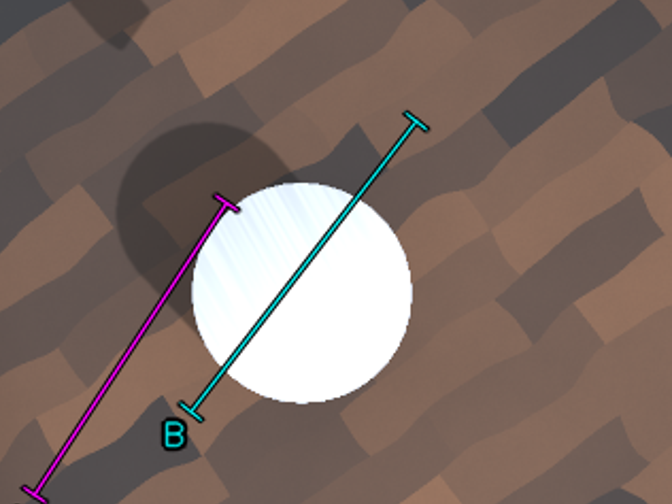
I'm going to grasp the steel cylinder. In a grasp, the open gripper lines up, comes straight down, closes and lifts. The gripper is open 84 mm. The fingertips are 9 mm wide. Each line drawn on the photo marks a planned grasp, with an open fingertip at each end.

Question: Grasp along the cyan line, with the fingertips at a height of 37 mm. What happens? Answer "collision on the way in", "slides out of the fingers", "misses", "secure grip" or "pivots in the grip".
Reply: secure grip
